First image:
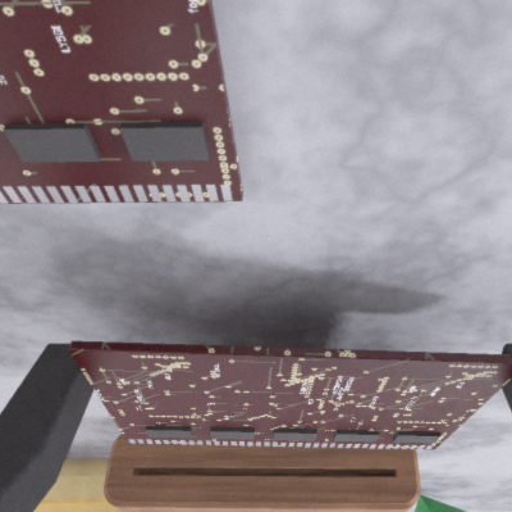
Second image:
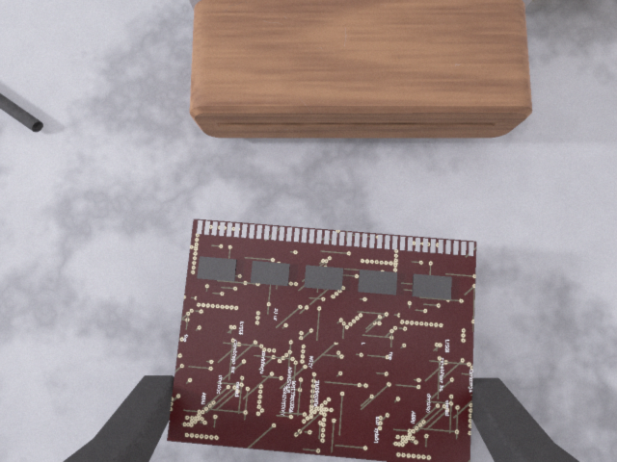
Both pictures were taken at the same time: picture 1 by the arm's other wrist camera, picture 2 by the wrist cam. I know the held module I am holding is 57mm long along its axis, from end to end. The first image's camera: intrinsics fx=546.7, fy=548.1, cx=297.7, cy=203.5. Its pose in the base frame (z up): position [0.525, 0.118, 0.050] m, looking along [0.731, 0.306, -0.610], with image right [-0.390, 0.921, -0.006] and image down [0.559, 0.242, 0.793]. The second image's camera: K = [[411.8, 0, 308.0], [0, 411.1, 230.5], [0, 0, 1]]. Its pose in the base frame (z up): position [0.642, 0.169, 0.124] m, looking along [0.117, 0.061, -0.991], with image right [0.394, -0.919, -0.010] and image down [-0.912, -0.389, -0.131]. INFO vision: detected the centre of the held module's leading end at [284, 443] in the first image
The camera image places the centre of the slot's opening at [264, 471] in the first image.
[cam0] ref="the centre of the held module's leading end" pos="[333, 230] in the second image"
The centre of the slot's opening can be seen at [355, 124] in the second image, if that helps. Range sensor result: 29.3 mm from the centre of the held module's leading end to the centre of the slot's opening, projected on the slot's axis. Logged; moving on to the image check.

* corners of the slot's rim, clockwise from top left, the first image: [138, 467], [392, 468], [392, 476], [136, 475]
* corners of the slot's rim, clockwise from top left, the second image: [221, 123], [491, 123], [488, 126], [223, 126]
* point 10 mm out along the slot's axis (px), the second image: [356, 159]
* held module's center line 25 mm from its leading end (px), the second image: [326, 325]
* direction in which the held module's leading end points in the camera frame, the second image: [0.08, -0.99, 0.13]
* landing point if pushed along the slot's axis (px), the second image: [333, 125]
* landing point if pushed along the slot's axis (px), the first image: [286, 470]

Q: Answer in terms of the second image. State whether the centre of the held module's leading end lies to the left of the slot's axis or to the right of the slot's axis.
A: left

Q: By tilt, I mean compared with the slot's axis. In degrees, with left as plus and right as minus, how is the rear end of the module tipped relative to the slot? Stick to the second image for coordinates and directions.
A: +4.5°

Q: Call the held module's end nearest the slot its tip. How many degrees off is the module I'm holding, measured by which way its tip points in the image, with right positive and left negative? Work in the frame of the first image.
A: -4.5°
